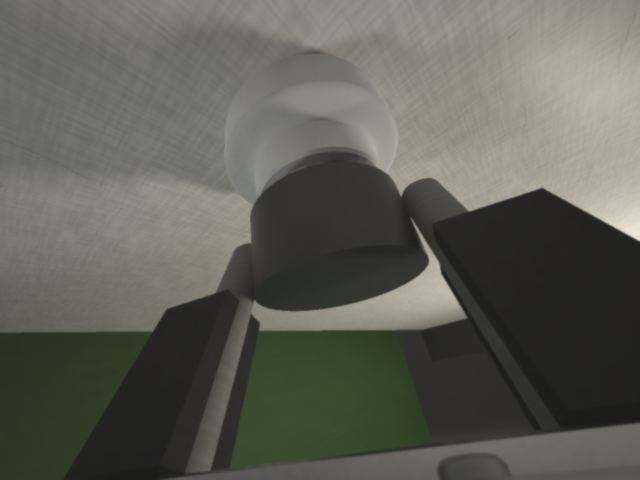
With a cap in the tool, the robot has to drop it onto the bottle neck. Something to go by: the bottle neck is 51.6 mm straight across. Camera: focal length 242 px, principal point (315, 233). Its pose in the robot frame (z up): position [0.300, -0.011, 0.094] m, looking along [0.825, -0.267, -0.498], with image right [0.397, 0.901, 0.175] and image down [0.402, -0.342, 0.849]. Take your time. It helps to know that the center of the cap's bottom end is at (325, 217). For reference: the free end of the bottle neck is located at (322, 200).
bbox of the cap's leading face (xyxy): [250, 161, 397, 250]
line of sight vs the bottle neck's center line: 53°
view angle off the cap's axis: 57°
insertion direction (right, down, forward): [-0.18, -0.85, 0.50]
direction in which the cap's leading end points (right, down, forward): [-0.18, -0.85, 0.50]
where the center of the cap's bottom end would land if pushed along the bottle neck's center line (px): (321, 202)
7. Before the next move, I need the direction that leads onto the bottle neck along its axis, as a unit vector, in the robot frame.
[0.00, 0.00, -1.00]
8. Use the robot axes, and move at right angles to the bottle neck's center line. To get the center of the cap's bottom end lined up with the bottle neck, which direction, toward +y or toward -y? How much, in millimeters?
0.7 mm +y
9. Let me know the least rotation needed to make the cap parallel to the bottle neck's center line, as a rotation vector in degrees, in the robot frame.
[0, 0, 0]
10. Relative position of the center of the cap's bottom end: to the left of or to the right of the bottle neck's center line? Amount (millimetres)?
0.4 mm left
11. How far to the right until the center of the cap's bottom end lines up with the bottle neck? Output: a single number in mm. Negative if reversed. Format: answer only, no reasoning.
0.4
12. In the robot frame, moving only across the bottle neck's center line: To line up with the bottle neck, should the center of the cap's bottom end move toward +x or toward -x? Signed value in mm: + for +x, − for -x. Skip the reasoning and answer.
-0.9
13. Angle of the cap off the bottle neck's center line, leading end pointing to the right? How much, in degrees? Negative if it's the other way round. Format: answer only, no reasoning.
0
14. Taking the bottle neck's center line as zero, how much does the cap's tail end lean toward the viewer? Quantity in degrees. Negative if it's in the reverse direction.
0
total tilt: 0°
